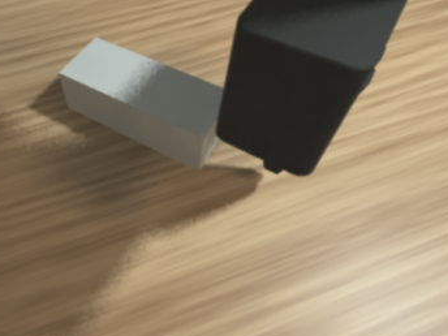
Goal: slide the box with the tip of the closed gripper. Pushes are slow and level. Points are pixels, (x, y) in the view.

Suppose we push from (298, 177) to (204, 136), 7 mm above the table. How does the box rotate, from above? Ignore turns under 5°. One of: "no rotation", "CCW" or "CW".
no rotation

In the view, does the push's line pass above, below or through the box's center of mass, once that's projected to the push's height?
Through it

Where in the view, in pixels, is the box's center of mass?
(144, 100)

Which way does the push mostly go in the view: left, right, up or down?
left
